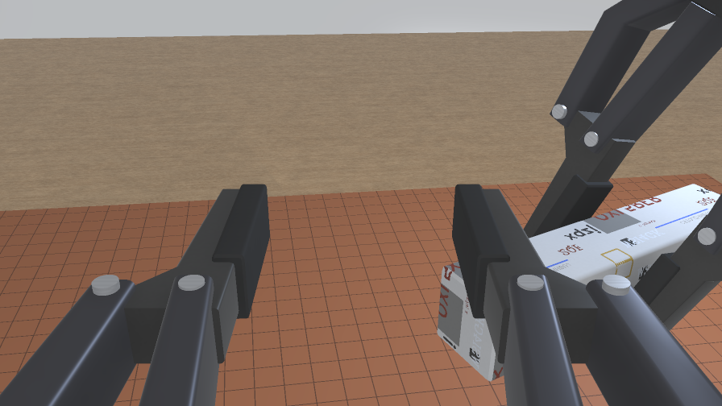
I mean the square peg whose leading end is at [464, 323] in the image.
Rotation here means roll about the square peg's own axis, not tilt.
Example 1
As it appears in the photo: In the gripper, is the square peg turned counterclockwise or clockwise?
Counterclockwise

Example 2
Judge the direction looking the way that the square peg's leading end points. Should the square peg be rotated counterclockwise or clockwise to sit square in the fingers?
Counterclockwise

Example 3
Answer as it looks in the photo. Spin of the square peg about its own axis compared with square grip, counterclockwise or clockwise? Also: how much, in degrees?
Counterclockwise, 17°

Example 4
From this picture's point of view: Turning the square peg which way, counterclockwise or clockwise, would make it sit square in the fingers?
Clockwise
